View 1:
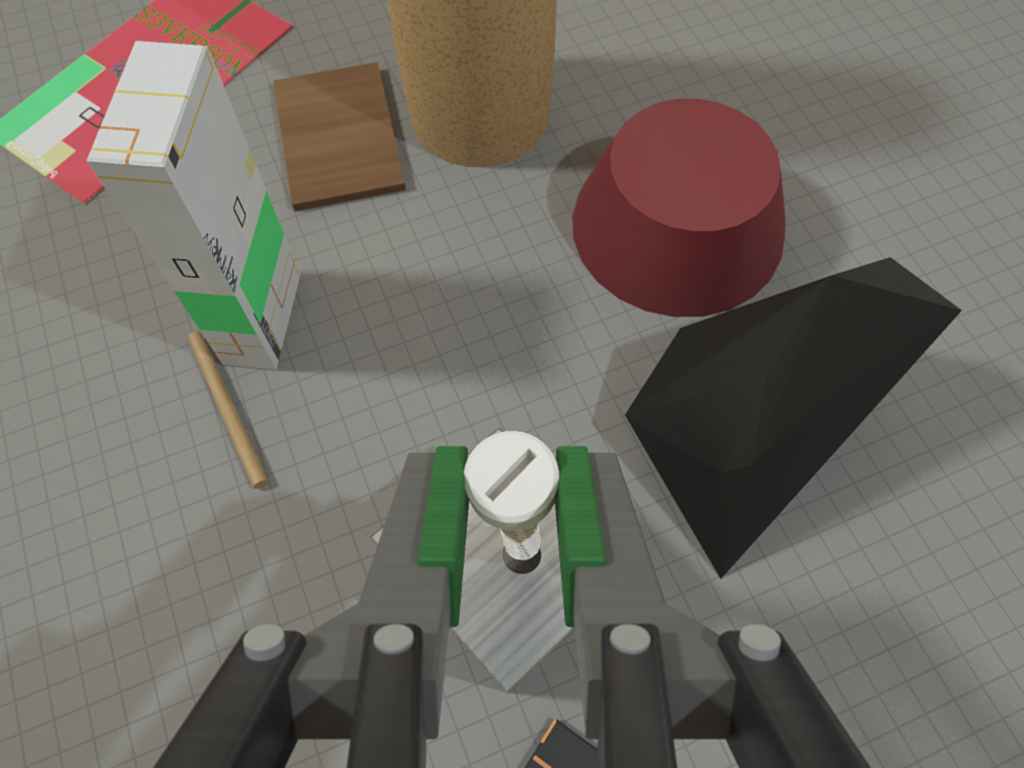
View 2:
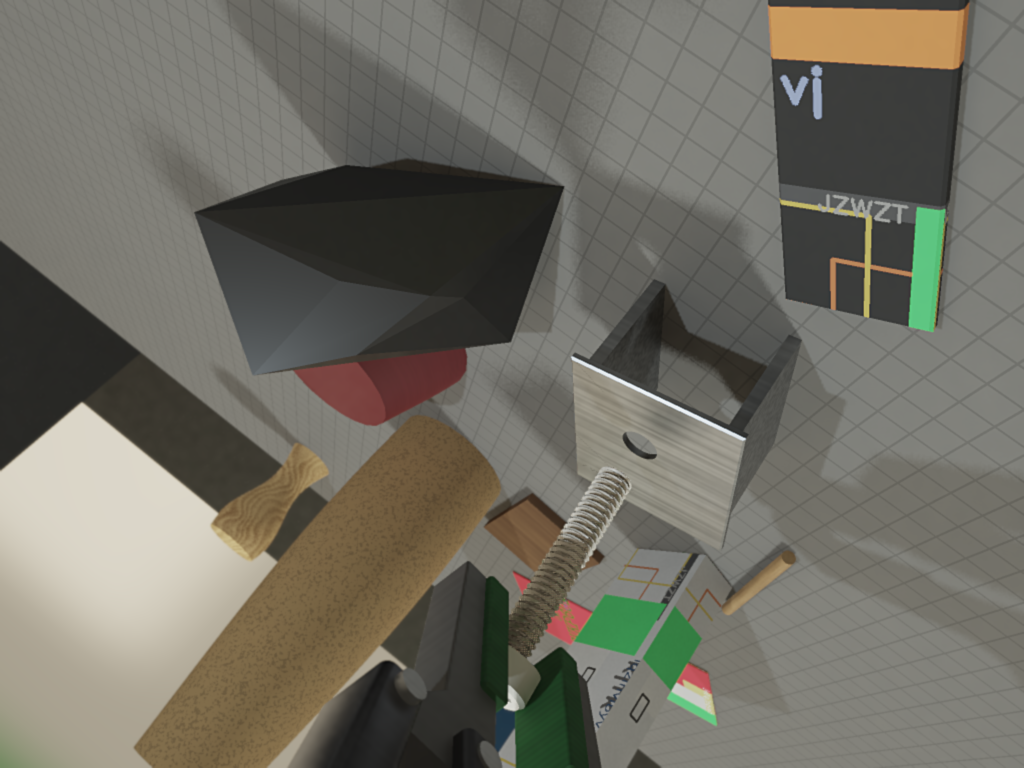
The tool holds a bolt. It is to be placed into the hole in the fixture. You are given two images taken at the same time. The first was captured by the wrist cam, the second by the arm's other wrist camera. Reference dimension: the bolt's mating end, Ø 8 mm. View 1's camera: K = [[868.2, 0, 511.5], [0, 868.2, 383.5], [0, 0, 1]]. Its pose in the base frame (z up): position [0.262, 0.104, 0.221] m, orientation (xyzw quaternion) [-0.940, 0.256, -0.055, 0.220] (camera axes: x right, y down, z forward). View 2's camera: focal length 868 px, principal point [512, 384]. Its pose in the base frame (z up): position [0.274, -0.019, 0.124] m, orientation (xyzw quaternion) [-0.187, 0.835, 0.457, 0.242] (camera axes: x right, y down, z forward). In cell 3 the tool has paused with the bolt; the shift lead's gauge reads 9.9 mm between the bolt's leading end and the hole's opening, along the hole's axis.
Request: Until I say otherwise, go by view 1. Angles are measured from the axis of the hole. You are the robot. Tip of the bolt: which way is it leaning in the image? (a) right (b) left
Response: a
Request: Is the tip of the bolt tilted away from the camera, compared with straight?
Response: Yes
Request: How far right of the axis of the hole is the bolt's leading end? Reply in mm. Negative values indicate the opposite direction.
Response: 0.0
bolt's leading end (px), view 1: [522, 542]
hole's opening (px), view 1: [522, 554]
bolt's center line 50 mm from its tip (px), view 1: [511, 478]
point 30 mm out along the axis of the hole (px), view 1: [522, 513]
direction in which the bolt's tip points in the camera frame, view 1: [0.04, 0.38, 0.93]
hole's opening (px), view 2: [639, 445]
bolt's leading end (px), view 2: [616, 478]
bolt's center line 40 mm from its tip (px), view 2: [521, 632]
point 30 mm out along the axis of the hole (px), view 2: [565, 549]
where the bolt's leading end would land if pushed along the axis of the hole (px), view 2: [639, 445]
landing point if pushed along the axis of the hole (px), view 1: [522, 554]
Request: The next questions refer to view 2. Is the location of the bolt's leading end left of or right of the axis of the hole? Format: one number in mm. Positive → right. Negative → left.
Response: 0.0
